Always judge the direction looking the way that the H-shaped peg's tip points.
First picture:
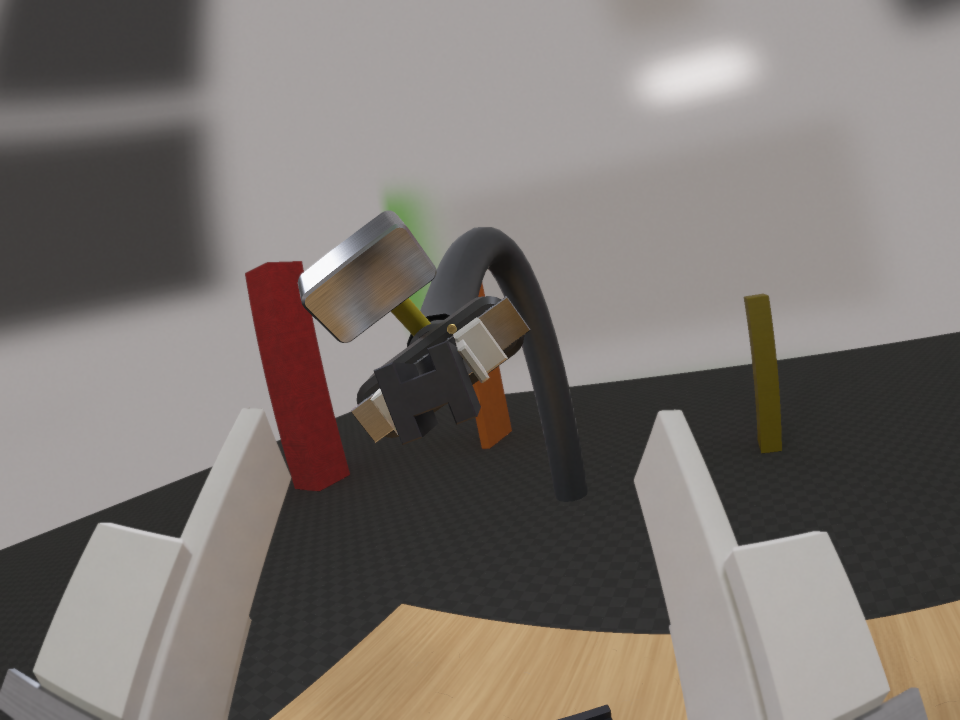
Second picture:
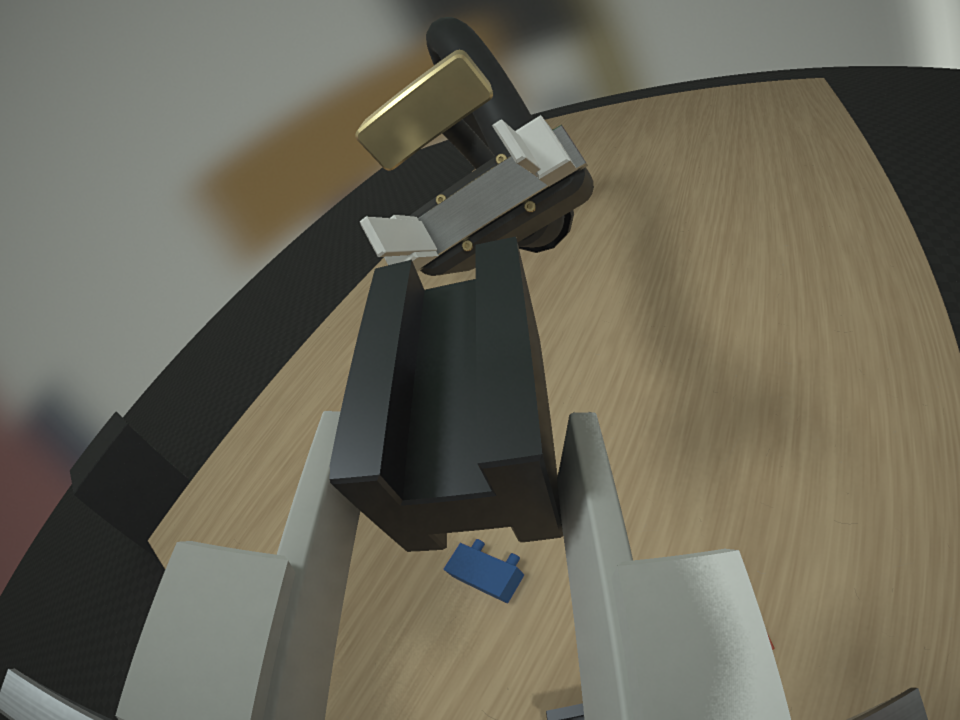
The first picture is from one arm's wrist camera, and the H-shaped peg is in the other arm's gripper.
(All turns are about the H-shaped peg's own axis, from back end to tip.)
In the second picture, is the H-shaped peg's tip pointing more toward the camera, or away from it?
Away
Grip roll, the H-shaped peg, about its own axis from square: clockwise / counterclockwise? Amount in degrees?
Counterclockwise, 14°
